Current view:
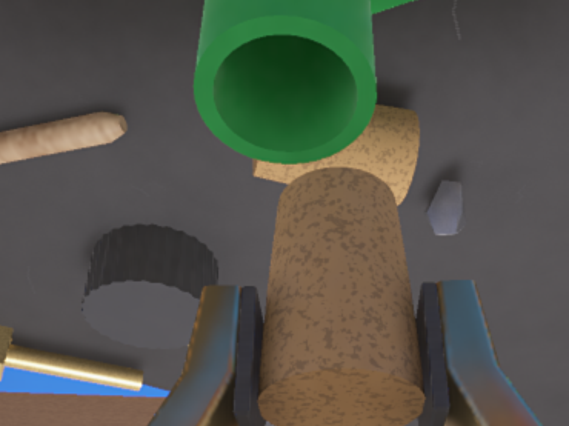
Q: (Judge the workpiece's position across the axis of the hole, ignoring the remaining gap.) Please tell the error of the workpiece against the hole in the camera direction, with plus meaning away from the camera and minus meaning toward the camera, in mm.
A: +16.8 mm
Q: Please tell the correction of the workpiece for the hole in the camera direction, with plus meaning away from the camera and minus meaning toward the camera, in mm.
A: -16.8 mm
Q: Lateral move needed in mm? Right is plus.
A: -9.8 mm
